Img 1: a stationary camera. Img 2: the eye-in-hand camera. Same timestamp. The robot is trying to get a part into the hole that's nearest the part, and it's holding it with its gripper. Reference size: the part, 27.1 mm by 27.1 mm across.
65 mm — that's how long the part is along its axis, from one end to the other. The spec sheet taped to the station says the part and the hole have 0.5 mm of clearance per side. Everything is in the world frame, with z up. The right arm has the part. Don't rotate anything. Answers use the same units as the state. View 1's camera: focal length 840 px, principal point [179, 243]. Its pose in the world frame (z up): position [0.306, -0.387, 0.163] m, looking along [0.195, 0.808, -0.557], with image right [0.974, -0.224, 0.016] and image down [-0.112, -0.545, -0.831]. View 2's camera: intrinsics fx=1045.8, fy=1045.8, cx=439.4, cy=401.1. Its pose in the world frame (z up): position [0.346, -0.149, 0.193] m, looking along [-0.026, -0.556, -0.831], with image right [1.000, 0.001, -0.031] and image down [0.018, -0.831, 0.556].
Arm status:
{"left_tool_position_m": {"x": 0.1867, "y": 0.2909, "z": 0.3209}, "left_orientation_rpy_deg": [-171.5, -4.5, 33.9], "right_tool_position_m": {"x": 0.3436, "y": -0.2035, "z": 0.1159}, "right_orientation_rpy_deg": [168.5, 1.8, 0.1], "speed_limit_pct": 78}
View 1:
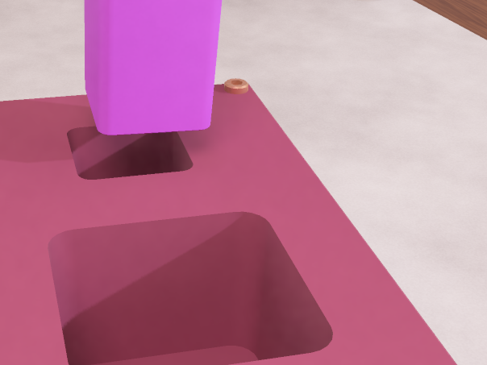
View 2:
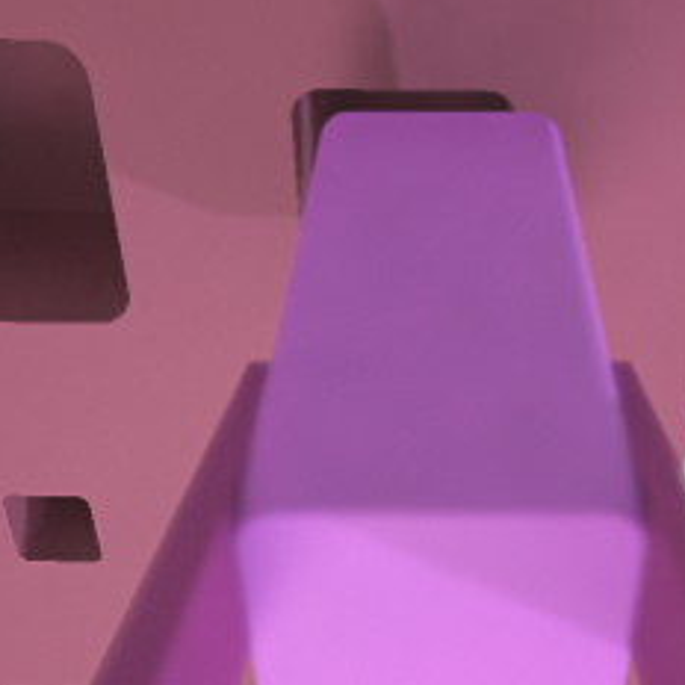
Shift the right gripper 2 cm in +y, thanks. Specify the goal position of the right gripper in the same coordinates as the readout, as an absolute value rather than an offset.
{"x": 0.3436, "y": -0.1835, "z": 0.1159}

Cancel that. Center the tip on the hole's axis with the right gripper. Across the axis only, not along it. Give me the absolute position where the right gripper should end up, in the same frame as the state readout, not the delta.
{"x": 0.3387, "y": -0.2051, "z": 0.1159}
